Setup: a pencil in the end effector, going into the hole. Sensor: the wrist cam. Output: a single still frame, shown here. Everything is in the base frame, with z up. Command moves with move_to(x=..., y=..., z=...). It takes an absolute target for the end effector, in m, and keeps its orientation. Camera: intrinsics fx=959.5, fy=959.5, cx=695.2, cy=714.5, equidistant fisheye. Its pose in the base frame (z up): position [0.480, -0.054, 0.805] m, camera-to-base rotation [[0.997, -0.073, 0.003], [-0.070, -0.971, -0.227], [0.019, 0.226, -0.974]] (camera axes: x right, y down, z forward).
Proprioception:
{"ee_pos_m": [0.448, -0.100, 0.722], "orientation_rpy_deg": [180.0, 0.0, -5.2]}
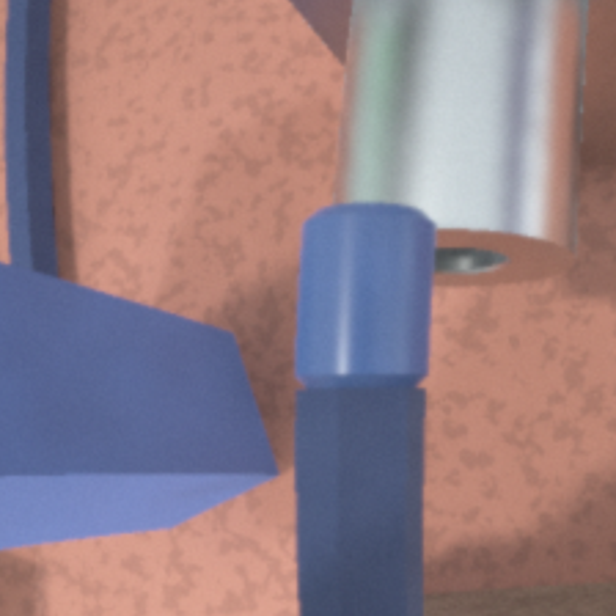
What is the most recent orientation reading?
[180.0, 0.0, -5.2]
